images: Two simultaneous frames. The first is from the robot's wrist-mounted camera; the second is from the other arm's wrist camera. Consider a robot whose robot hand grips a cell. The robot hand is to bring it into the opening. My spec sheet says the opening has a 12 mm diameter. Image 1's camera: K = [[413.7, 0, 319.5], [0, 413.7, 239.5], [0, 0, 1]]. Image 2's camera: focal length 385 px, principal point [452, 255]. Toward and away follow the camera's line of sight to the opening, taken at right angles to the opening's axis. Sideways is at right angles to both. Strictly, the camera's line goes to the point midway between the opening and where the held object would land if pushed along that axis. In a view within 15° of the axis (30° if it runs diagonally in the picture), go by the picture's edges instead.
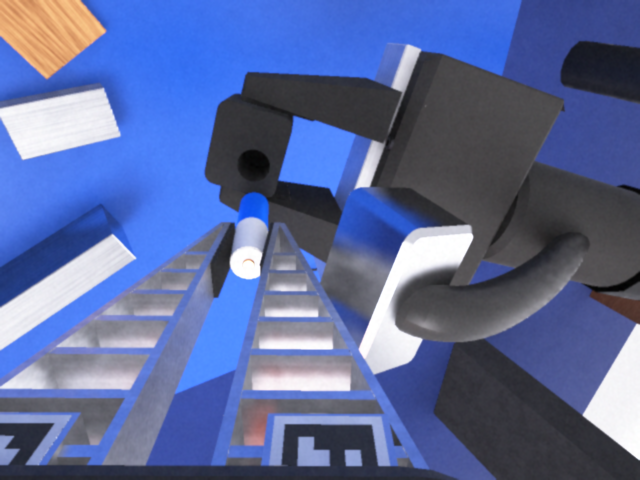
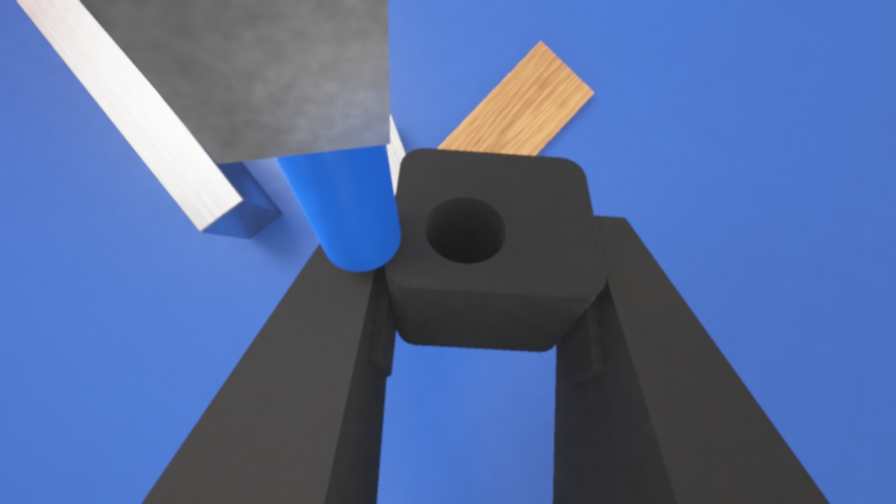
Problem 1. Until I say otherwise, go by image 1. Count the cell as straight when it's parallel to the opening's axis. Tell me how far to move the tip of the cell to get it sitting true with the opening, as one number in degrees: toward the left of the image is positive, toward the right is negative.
-4°
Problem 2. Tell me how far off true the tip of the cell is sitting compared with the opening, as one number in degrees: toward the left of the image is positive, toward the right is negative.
4°
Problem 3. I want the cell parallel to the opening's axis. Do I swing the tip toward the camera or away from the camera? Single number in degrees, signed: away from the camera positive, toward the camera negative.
0
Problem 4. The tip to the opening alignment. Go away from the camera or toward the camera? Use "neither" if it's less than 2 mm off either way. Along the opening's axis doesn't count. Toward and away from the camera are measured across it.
toward
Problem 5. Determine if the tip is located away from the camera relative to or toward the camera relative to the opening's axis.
away
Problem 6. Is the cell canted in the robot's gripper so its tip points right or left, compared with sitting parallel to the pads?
left
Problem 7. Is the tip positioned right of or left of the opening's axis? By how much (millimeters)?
5.2 mm right
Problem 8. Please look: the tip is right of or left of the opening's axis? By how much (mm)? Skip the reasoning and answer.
5.2 mm right
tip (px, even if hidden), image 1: [254, 205]
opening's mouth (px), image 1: [253, 165]
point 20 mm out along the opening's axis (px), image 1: [246, 181]
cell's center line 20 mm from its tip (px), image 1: [252, 227]
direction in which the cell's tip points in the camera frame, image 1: [-0.10, -0.45, 0.89]
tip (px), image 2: [362, 238]
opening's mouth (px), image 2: [465, 228]
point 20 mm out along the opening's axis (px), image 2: [482, 114]
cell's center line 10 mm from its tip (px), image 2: [347, 194]
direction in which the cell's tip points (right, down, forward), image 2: [-0.04, 0.47, 0.88]
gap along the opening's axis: 1.5 mm
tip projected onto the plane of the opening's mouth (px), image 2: [364, 244]
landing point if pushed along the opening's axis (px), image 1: [254, 203]
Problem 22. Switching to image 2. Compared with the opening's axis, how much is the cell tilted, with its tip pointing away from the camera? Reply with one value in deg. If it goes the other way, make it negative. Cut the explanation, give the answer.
4
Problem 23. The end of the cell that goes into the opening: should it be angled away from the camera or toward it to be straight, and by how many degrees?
Toward the camera, 4°
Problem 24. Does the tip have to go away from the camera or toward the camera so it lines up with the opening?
away
